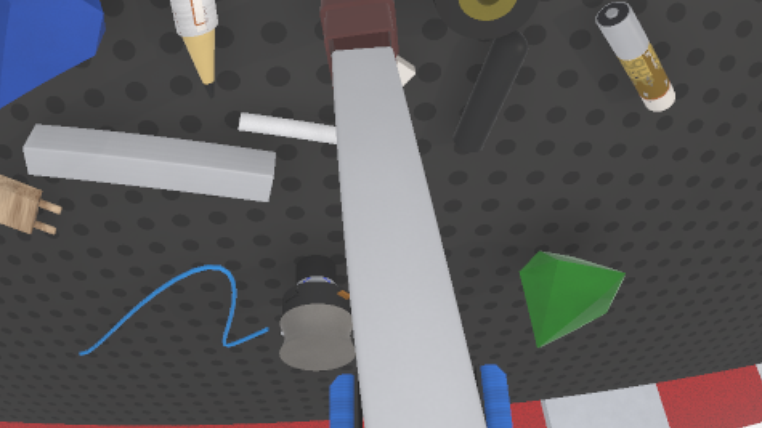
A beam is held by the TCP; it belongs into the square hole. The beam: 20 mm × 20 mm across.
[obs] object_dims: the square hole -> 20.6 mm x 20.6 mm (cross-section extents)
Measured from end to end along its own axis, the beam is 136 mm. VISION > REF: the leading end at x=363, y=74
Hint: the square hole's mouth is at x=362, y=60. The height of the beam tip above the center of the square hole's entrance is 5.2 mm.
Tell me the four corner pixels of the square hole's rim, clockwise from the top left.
x=327, y=39, x=390, y=31, x=395, y=81, x=336, y=89
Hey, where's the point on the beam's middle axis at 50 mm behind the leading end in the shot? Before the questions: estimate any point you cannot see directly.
x=377, y=169
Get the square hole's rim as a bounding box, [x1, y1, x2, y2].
[327, 31, 395, 89]
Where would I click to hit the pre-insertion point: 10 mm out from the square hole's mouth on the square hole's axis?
x=363, y=76
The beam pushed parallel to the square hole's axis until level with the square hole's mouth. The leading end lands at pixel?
x=362, y=66
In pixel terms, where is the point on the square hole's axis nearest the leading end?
x=363, y=68
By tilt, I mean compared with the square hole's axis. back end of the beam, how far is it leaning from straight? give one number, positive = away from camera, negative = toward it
-2°
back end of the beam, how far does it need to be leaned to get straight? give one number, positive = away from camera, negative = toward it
+2°
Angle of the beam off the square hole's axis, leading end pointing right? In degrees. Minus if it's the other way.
-2
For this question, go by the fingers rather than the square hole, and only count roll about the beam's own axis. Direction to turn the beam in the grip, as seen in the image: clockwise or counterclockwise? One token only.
counterclockwise
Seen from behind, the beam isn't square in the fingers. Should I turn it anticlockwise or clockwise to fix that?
anticlockwise
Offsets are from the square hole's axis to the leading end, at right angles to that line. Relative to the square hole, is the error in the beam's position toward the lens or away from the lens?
Away from the lens
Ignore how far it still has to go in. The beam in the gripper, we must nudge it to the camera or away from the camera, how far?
To the camera, 2 mm.
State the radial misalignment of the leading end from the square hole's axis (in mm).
2 mm
